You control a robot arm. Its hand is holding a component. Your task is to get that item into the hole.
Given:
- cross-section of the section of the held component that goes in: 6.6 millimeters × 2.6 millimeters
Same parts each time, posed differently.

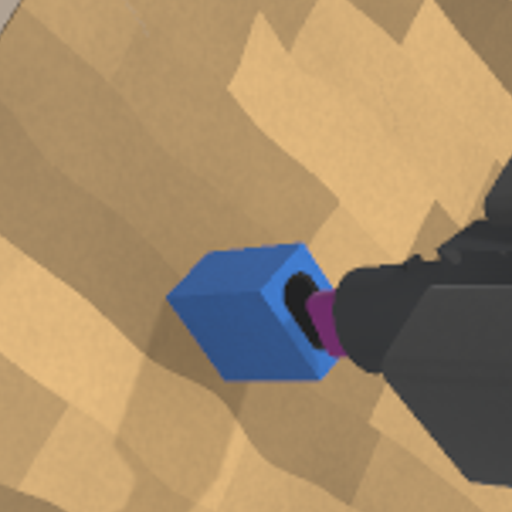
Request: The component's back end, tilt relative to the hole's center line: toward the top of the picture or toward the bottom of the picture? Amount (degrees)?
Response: up, 2.4 deg
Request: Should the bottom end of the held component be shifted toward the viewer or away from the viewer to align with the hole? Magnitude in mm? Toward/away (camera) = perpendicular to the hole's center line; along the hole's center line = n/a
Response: away, 0.4 mm
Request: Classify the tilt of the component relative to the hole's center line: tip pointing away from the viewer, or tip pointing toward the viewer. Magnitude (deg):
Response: away, 0.7 deg
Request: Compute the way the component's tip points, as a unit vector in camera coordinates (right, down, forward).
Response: [-0.58, 0.08, 0.81]
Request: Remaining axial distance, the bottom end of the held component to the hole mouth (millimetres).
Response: 2.3 mm

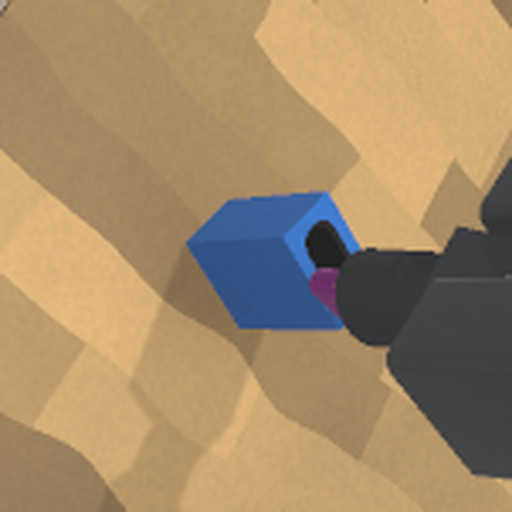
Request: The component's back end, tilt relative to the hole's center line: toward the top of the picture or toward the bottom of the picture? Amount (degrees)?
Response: down, 2.1 deg
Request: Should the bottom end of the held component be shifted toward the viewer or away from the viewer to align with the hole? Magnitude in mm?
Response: away, 0.9 mm
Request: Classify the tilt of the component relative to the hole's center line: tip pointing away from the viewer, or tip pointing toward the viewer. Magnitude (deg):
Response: away, 3.5 deg
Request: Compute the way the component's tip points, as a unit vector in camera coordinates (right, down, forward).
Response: [-0.56, -0.04, 0.83]
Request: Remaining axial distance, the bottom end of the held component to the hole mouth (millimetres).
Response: 0.8 mm

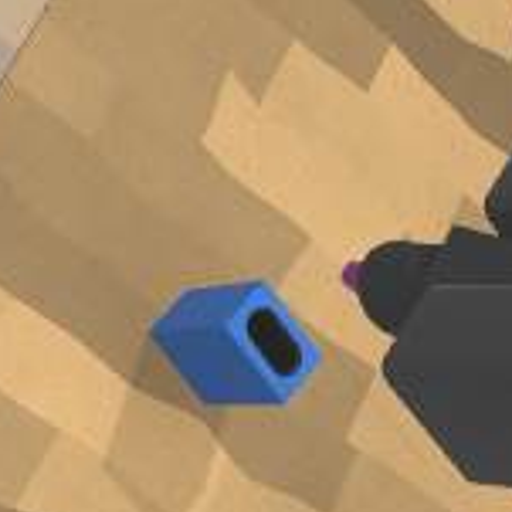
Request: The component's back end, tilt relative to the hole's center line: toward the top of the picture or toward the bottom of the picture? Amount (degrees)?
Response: down, 6.6 deg
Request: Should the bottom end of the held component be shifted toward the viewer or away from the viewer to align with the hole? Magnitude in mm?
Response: away, 1.7 mm
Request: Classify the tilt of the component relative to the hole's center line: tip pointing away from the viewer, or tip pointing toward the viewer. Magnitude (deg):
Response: away, 9.7 deg
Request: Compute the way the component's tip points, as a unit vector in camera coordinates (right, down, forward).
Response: [-0.41, -0.06, 0.91]
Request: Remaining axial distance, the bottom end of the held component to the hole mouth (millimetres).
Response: 17.5 mm

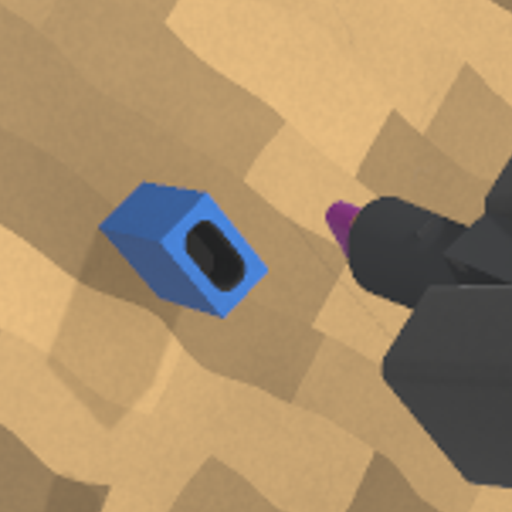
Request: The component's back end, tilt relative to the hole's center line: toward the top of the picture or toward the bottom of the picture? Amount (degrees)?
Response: down, 7.3 deg
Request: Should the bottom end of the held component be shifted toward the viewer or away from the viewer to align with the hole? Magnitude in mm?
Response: toward, 3.2 mm
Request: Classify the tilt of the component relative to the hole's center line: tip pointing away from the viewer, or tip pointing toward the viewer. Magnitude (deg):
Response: toward, 6.8 deg
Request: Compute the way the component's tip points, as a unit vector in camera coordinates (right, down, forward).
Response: [-0.53, -0.29, 0.80]
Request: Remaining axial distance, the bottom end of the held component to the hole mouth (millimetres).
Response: 16.8 mm

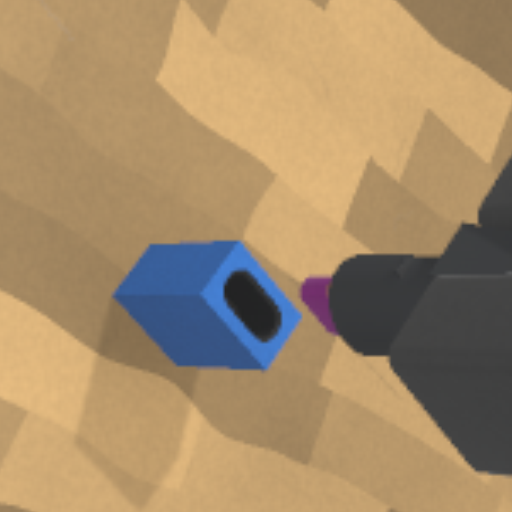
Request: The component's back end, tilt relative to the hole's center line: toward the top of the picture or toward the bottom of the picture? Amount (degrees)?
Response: 0.0 deg
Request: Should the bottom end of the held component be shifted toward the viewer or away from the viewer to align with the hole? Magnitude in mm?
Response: 0.0 mm
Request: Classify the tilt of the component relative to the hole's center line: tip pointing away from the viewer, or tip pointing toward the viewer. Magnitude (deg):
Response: 0.0 deg
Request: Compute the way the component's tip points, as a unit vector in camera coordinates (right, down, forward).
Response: [-0.61, 0.00, 0.80]
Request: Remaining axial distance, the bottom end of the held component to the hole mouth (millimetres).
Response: 9.8 mm
